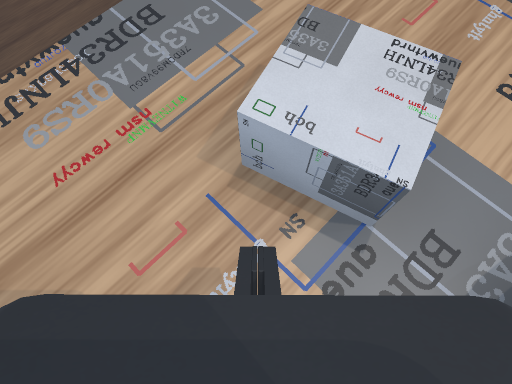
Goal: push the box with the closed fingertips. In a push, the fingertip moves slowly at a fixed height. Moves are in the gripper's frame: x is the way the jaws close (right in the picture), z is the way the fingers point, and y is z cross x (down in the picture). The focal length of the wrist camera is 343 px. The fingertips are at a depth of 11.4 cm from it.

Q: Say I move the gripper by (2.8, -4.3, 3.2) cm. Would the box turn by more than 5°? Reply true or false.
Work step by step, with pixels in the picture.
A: The push goes from (257, 268) to (330, 129).
In the picture, it goes mostly up.
The center of mass is at (340, 118). Projected to the push's height, it's at (350, 92).
The push's line passes through the center of mass.
Pushing up, through the center of mass, slides it with almost no turn.
Answer: false

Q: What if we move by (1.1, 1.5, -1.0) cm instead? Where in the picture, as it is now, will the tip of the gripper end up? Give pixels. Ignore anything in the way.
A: (292, 326)

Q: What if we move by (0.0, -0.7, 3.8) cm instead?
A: (257, 213)

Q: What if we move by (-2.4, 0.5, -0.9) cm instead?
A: (180, 297)

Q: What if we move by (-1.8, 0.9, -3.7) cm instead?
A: (181, 375)

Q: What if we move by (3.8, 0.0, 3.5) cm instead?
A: (345, 231)

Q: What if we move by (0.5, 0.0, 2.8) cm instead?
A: (269, 237)

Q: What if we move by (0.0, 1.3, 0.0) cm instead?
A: (257, 304)
